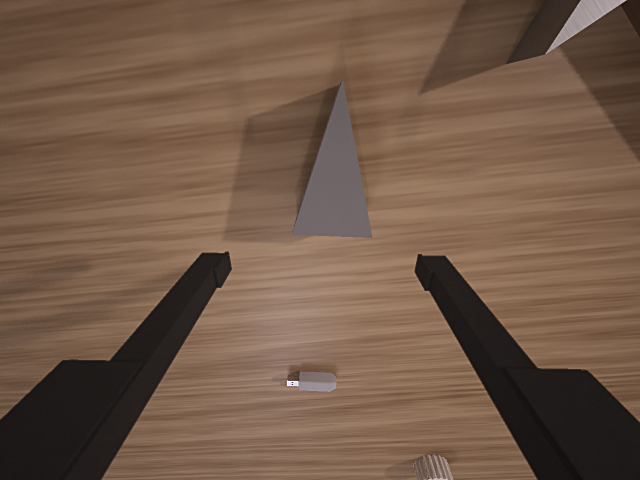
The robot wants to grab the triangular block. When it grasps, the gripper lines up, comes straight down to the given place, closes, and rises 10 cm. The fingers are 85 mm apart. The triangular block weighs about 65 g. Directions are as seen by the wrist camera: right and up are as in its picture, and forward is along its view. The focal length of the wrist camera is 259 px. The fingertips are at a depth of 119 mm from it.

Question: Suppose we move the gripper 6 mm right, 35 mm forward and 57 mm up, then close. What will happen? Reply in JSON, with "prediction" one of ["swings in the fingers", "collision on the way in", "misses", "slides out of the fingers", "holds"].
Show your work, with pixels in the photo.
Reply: Open fingertips: [260, 159] and [403, 160]
Their height above the table: 21 mm
Way in: clear.
The fingers overlap it by 13 mm from their tips.
Width at the pads: 26 mm
Once gripped, the pads press on it about 15° from head-on.
Weight: about 65 g
Center of mass: [334, 185], 16 mm horizontally from the middle of where it's gripped
The pads can hold that.
Answer: {"prediction": "holds"}

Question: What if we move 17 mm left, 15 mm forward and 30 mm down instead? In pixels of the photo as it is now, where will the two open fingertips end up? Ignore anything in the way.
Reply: [207, 316] and [371, 319]

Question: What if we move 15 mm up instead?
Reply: [231, 228] and [416, 231]

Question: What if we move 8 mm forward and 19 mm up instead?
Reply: [236, 219] and [409, 221]

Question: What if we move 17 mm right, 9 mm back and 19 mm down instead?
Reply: [262, 305] and [462, 309]

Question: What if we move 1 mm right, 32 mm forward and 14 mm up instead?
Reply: [250, 232] and [396, 234]

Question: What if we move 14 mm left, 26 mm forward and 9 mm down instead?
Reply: [222, 273] and [374, 275]

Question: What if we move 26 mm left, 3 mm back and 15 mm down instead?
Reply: [170, 293] and [359, 296]

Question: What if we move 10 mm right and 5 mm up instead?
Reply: [251, 250] and [436, 252]
